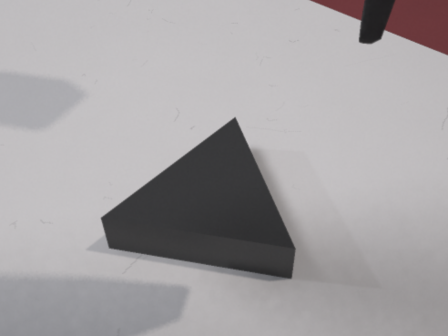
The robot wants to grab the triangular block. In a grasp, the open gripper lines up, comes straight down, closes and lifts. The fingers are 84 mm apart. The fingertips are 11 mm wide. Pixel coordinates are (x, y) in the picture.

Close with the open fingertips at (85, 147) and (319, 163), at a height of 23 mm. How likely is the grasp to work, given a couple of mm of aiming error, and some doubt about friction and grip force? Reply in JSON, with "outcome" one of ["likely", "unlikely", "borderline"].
{"outcome": "unlikely"}
